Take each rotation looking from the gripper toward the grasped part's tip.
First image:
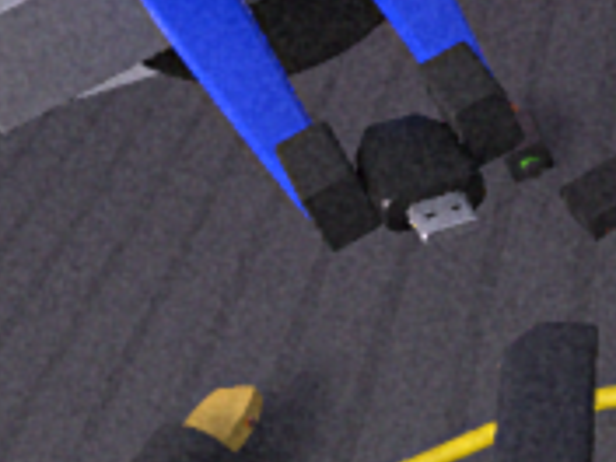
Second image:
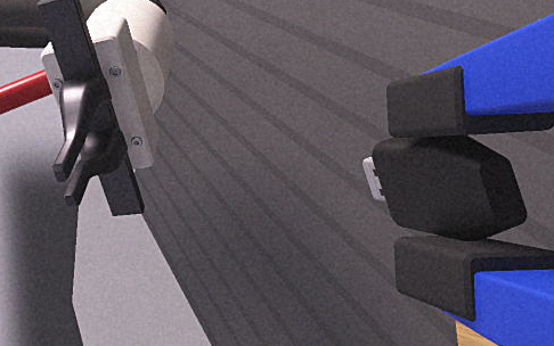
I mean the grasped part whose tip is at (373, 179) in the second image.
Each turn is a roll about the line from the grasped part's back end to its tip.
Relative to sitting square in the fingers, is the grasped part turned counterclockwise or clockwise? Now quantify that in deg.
16° counterclockwise

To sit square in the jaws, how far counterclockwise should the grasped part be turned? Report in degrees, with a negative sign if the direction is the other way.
-16
